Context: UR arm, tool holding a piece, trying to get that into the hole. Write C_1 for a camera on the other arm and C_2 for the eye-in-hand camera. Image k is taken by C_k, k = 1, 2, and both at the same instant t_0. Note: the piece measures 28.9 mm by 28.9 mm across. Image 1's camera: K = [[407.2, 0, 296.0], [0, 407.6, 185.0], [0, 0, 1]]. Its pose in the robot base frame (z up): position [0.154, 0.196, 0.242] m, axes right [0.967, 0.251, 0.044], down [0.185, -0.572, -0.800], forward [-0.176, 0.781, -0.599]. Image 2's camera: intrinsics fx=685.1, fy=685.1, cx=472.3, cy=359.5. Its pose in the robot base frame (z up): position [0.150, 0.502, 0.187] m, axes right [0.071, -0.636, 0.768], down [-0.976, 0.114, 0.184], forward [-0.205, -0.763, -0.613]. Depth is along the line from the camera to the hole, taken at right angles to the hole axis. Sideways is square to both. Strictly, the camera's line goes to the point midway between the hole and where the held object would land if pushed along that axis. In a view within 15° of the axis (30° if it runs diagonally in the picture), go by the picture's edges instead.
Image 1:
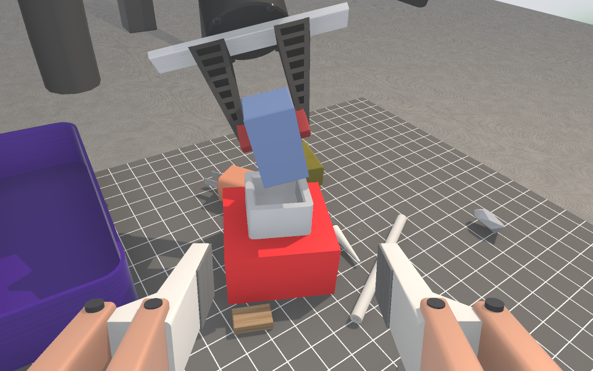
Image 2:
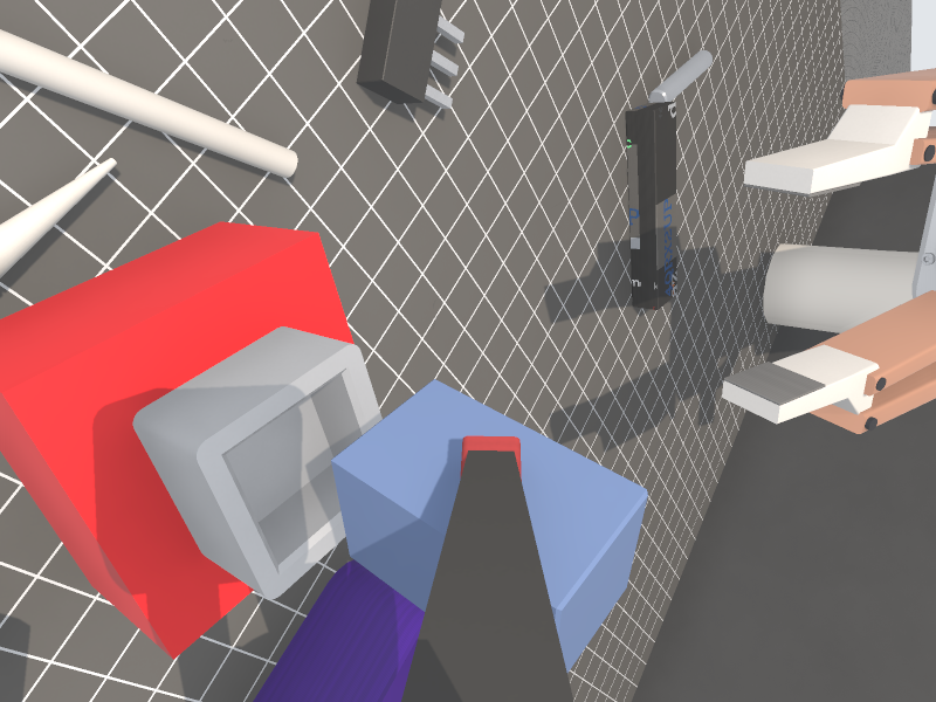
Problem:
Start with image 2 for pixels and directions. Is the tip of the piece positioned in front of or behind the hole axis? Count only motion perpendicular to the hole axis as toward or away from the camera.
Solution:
Behind
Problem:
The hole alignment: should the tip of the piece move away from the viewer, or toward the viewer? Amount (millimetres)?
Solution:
1.2 mm toward
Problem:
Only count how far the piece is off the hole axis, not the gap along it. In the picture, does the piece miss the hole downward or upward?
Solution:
It misses upward in the picture.
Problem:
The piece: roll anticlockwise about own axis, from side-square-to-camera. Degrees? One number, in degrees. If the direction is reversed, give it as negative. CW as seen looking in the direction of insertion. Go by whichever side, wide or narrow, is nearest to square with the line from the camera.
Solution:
-31.7
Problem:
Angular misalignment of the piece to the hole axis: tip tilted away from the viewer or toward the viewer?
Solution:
Toward
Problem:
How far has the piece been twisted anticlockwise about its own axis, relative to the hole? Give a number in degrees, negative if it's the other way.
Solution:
0.0
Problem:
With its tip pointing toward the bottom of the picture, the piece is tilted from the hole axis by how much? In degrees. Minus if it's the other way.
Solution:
-8.2
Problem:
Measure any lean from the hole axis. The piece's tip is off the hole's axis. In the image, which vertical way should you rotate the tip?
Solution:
Down
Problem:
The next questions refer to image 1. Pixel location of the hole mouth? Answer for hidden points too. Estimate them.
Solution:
(277, 188)
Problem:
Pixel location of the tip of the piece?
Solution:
(283, 170)
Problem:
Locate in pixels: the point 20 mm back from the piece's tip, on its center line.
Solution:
(277, 144)
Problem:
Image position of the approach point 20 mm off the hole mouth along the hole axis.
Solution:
(277, 164)
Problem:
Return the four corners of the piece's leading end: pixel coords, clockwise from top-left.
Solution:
(261, 163), (300, 153), (308, 177), (265, 188)
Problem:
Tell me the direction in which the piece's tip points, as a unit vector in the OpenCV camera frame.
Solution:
[0.19, 0.77, 0.61]
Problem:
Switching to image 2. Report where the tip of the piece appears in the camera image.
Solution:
(390, 466)
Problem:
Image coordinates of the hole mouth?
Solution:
(314, 469)
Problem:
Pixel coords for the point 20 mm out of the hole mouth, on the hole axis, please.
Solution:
(375, 497)
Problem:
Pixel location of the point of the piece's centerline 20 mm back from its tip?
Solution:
(465, 513)
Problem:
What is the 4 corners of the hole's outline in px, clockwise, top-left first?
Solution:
(229, 456), (345, 374), (381, 480), (281, 567)
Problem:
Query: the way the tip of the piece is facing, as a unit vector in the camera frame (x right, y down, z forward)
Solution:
[-0.79, -0.38, 0.49]
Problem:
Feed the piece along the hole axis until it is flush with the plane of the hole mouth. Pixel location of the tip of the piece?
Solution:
(330, 442)
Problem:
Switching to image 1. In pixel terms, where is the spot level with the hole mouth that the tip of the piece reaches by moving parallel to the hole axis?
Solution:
(283, 193)
